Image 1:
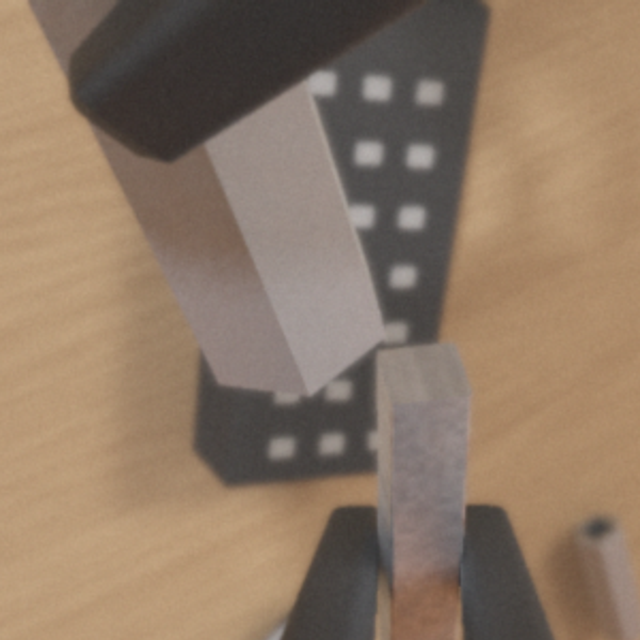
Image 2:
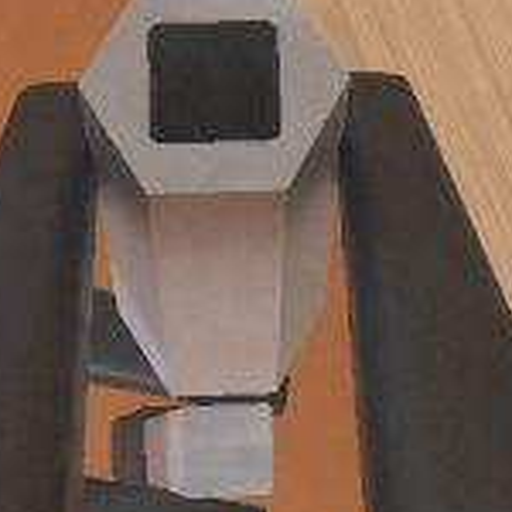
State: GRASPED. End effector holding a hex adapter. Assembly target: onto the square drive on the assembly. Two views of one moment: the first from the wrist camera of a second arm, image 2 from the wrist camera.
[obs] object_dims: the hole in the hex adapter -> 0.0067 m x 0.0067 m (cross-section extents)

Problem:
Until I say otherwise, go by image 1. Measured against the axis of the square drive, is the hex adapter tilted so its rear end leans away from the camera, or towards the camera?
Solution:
towards

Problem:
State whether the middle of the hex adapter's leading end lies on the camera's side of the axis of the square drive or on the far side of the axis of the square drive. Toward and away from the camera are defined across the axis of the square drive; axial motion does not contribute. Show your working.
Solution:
Leading end at (296,328), square drive at (424,372)
Gap along the axis ≈ 6.1 mm
Pushed straight on, it lands at (301,392)
Its miss has a component of 19.2 px towards the camera
Scale that way ≈ 8.82 px/mm
Offset = 19.2 / 8.82 = 2.2 mm
=> camera's side

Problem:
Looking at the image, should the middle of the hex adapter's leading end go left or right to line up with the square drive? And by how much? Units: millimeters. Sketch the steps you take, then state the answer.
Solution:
Leading end at (296,328), square drive at (424,372)
Gap along the axis ≈ 6.1 mm
Pushed straight on, it lands at (301,392)
Its miss has a component of 123.3 px left
Scale that way ≈ 13.31 px/mm
Offset = 123.3 / 13.31 = 9.3 mm
=> 9.3 mm right

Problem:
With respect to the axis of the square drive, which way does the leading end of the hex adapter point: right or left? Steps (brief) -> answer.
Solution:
Leading end at (296,328)
10 mm back along its center line: (254,223)
If it were straight, that would be at (289,209)
The difference has a component of 34.4 px left
At about 15.5 px/mm, that's 34.4 / 15.5 = 2.2 mm
Its rear end leans asin(2.2 / 10) = 13° that way, so its leading end points right
=> right
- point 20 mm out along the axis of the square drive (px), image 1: (430,140)
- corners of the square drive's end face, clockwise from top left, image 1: (375,350), (455,341), (473,395), (390,405)
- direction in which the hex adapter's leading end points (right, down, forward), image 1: [0.15, 0.57, 0.81]
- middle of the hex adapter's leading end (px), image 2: (221,309)
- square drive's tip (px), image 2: (227,450)
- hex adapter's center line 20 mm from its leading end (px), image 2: (218,209)
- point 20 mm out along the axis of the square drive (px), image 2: (254,451)
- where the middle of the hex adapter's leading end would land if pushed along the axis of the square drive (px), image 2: (214,315)
